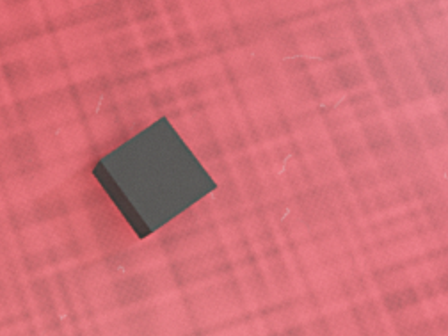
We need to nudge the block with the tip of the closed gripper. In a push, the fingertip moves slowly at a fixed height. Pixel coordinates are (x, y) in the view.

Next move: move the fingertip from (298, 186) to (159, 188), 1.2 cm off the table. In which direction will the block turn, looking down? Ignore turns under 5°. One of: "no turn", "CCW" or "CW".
CW
